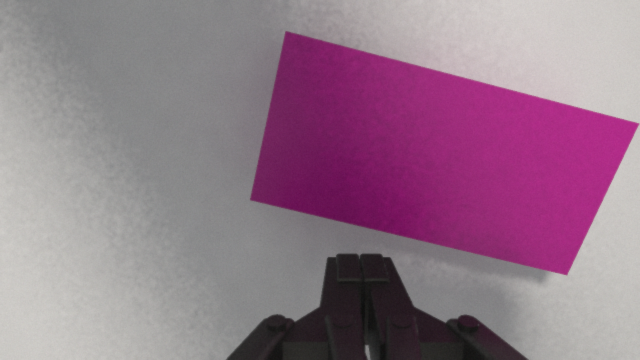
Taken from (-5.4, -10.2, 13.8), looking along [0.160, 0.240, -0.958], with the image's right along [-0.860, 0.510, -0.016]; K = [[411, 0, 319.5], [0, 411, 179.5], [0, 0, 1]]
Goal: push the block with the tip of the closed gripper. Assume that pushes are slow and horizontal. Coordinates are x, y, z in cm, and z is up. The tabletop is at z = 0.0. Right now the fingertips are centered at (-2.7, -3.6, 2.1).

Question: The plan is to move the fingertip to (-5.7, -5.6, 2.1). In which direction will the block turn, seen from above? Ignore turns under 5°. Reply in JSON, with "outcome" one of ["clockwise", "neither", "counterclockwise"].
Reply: {"outcome": "neither"}

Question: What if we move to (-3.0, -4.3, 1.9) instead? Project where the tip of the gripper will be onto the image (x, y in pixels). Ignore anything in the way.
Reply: (354, 261)

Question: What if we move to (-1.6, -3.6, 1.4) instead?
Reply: (328, 287)
